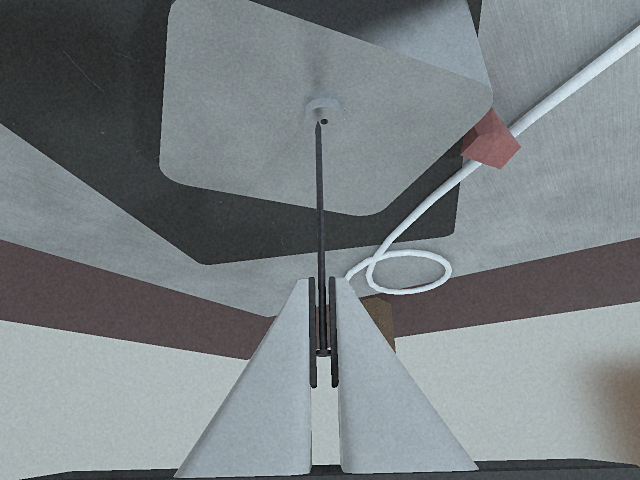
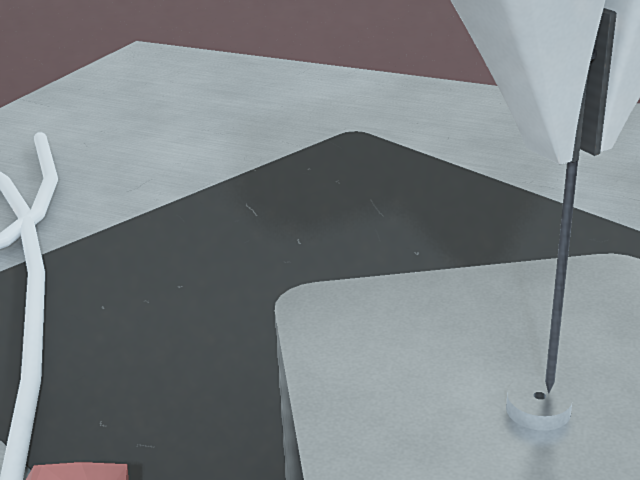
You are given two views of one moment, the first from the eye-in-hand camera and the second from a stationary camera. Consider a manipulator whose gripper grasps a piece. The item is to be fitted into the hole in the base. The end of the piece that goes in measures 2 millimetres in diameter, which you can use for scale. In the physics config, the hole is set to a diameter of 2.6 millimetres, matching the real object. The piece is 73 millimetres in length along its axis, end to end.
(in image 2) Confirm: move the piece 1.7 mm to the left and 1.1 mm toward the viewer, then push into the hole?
Yes. It's already straight, so go ahead.
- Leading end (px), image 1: [318, 121]
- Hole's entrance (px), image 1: [324, 121]
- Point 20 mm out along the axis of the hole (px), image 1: [325, 173]
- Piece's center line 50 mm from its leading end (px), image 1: [321, 267]
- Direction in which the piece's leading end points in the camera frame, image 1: [-0.02, -0.90, 0.43]
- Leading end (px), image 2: [548, 393]
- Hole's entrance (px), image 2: [539, 395]
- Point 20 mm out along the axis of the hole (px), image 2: [547, 314]
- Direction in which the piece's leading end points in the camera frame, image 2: [0.03, 0.87, 0.48]
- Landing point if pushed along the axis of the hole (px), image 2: [548, 393]
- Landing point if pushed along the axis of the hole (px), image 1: [318, 120]
